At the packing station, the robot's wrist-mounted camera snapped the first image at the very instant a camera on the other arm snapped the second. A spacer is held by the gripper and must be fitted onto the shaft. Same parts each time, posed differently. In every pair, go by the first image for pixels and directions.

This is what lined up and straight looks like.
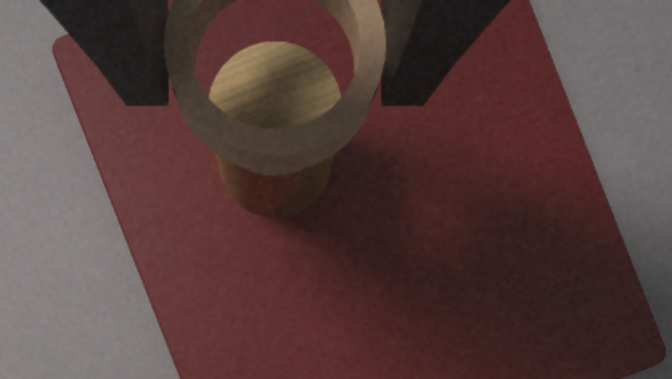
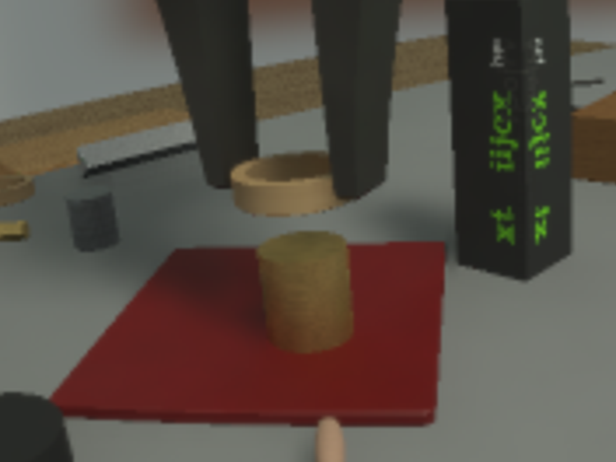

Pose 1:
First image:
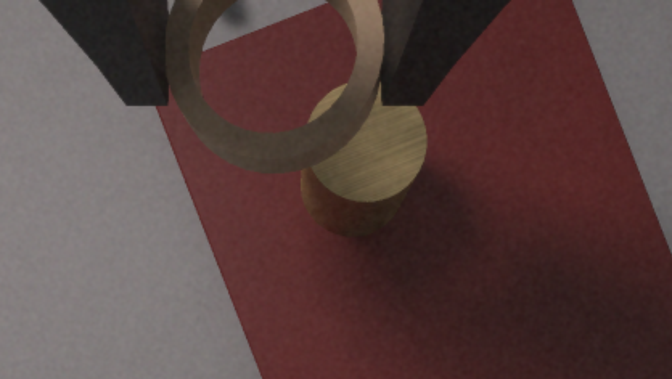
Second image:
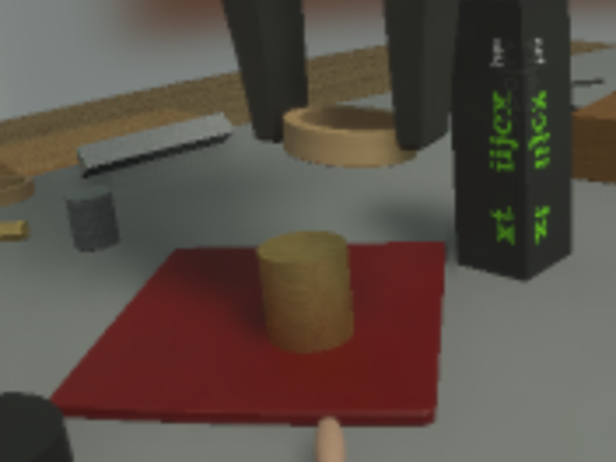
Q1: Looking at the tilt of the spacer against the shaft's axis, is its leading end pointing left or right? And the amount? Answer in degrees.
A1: Right, 6 degrees
